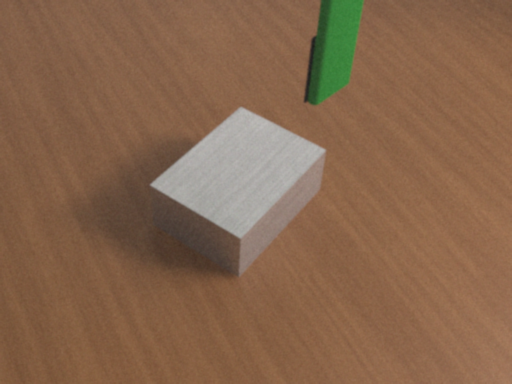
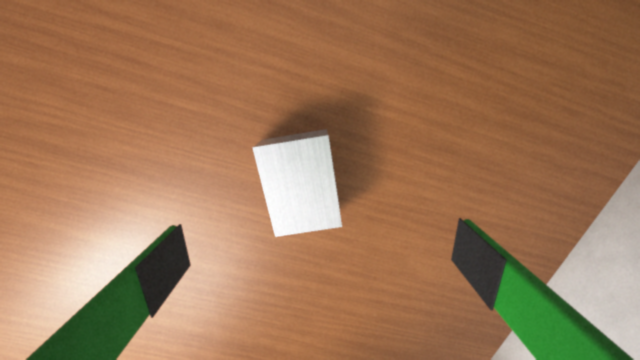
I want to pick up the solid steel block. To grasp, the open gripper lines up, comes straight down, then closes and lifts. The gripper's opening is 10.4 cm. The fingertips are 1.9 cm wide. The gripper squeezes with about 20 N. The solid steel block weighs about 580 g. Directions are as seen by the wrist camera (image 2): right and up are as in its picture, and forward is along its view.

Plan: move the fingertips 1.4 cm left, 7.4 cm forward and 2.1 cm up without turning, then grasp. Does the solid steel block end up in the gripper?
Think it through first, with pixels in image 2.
Open fingertips: (224, 185) and (376, 182)
Their height above the table: 1.6 cm
Way in: clear.
The fingers overlap it by 0.9 cm from their tips.
Width at the pads: 4.9 cm
Once gripped, the pads press on it about 10° from head-on.
Weight: about 580 g
Center of mass: (301, 182), 0.1 cm horizontally from the middle of where it's gripped
The pads can hold that.
Answer: Yes
